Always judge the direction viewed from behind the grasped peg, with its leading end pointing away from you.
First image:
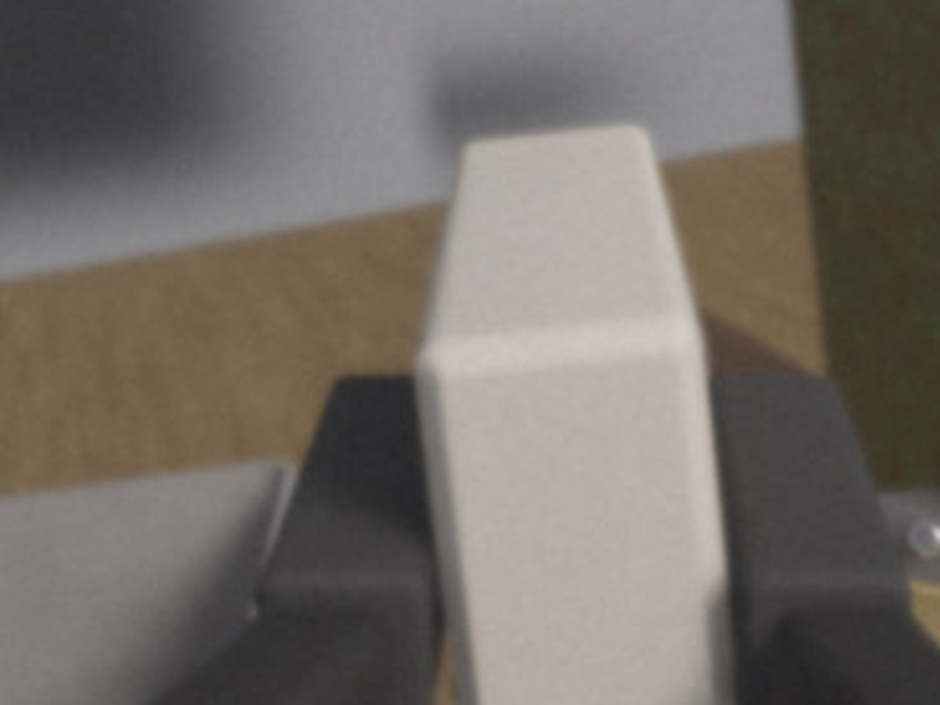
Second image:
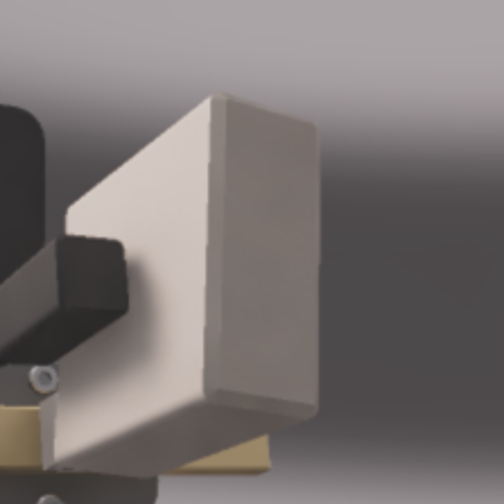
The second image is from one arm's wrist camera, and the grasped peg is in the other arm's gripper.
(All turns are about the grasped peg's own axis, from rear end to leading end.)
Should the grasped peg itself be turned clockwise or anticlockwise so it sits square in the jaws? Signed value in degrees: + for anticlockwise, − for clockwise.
-6

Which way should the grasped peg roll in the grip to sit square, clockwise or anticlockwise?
Clockwise
